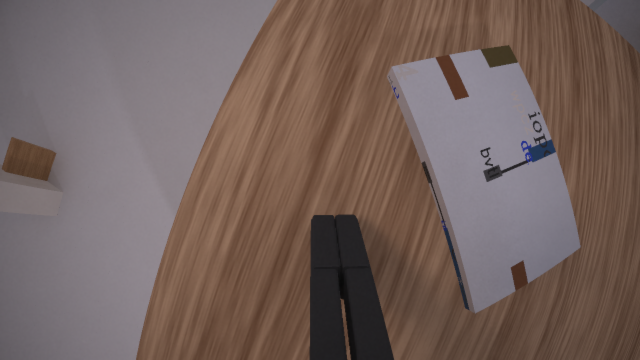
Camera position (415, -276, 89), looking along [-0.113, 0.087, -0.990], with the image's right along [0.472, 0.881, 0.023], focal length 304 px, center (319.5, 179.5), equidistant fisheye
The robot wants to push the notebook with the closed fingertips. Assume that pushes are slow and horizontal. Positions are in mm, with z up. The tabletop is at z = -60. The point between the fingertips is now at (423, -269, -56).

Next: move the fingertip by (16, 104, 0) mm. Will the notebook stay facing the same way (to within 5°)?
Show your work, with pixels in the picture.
The push goes from (334, 230) to (506, 161).
In the picture, it goes mostly right.
The center of mass is at (499, 165).
The push's line passes through the center of mass.
Pushing right, through the center of mass, slides it with almost no turn.
Answer: Yes

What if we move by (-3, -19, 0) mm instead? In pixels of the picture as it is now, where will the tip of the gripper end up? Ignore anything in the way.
(296, 243)

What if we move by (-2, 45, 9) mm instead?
(416, 180)

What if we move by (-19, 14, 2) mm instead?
(341, 181)
